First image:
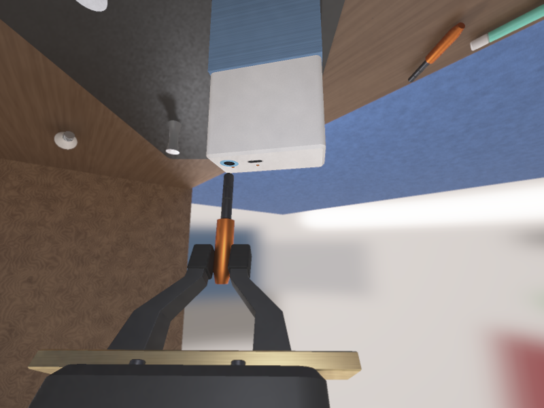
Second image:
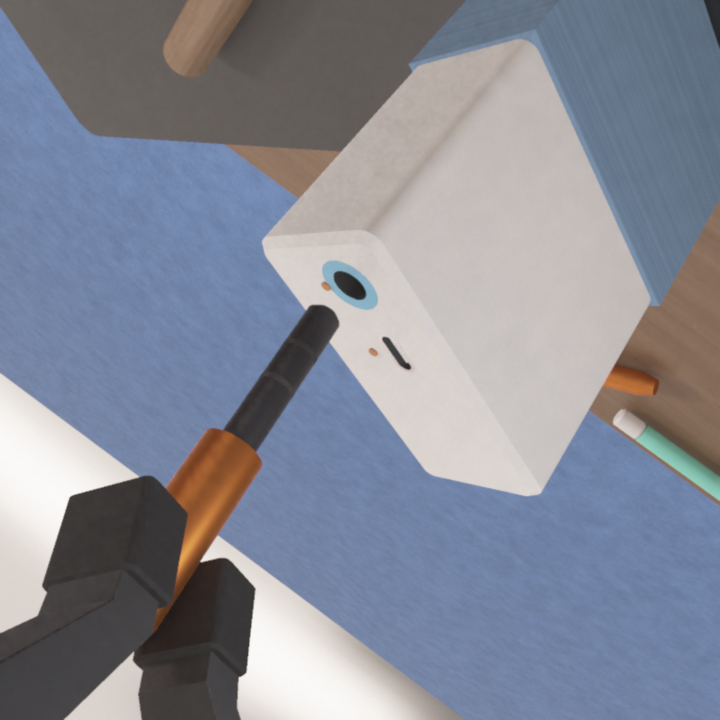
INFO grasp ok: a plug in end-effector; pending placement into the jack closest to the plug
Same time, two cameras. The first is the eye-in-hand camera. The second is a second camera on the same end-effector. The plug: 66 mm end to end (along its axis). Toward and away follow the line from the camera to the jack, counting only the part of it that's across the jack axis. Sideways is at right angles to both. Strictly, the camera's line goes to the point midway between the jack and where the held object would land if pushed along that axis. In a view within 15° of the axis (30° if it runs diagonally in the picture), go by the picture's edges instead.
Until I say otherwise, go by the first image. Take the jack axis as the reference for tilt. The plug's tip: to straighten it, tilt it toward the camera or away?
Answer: Toward, by 6°.
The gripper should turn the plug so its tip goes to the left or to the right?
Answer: So the tip goes to the left.
